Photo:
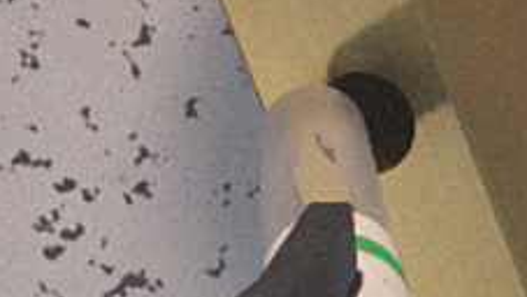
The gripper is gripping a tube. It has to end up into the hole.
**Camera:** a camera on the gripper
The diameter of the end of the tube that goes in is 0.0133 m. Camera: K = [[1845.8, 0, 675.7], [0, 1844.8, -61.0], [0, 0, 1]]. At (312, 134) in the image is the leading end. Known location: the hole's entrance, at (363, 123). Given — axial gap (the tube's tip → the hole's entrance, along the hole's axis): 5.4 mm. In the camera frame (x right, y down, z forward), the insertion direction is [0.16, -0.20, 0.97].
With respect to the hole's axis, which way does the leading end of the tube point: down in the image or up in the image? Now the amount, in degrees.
3° down
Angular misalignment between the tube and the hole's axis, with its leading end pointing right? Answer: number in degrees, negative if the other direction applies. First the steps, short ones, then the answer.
Leading end at (312, 134)
20 mm back along its center line: (318, 177)
If it were straight, that would be at (252, 187)
The difference has a component of 62.3 px right
At about 8.29 px/mm, that's 62.3 / 8.29 = 7.5 mm
Its back end leans asin(7.5 / 20) = 22° that way, so its leading end points left
Answer: -22
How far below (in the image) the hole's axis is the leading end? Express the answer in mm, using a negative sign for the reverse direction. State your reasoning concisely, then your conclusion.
Leading end at (312, 134), hole at (363, 123)
Gap along the axis ≈ 5.4 mm
Pushed straight in, it lands at (326, 121)
Its miss has a component of 0.2 px up in the image
Scale that way ≈ 7.46 px/mm
Offset = 0.2 / 7.46 = 0.0 mm
Answer: 0.0
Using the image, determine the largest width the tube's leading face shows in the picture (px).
97
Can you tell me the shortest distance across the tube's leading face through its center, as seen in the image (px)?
91
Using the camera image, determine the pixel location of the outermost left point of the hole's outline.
(311, 121)
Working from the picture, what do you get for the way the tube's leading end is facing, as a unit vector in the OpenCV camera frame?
[-0.23, -0.15, 0.96]
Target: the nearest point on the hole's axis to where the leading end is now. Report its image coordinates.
(349, 136)
